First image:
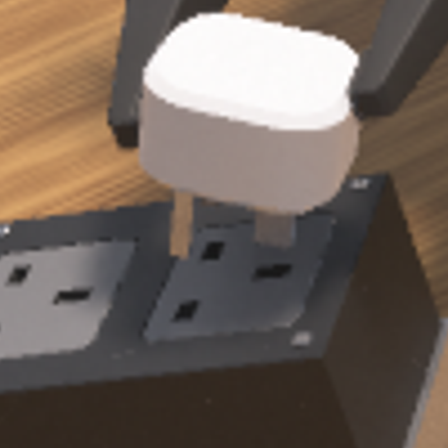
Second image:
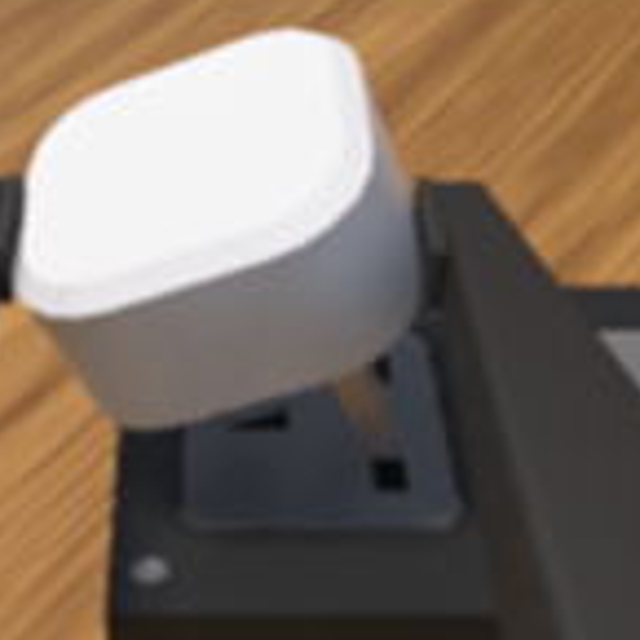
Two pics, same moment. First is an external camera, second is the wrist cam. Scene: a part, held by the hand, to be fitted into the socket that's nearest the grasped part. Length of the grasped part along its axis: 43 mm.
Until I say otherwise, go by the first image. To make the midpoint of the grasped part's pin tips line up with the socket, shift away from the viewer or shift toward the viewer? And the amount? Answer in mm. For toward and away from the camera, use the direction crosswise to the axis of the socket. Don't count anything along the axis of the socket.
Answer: Toward, 3 mm

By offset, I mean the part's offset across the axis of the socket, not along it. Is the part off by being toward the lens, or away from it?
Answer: Away from the lens, 3 mm.

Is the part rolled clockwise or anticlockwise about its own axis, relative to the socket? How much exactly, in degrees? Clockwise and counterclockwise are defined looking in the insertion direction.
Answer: Clockwise, 0.7 deg

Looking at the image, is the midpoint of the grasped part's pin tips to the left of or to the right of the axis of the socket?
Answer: Right

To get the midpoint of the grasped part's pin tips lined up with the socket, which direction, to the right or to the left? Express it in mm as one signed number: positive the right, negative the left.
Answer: -3

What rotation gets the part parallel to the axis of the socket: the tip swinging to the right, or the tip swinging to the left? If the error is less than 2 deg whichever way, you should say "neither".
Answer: Right
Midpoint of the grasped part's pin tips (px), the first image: [240, 235]
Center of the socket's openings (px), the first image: [240, 275]
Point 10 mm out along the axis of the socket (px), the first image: [225, 238]
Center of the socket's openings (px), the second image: [312, 419]
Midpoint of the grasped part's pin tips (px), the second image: [306, 395]
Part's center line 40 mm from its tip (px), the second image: [187, 168]
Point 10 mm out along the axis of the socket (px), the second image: [316, 362]
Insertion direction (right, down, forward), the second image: [0.00, 0.78, 0.62]
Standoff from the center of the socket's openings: 8 mm
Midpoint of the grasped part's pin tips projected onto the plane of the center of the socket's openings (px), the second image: [303, 438]
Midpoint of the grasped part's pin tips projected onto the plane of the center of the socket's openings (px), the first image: [251, 263]

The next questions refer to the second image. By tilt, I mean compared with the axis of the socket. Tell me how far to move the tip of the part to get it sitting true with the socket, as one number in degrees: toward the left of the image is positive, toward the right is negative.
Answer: 22.1°

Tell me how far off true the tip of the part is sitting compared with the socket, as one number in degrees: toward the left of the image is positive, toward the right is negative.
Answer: -22.1°

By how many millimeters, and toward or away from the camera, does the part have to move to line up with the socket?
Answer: 4 mm away from the camera.

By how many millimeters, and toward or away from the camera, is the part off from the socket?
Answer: 4 mm toward the camera.
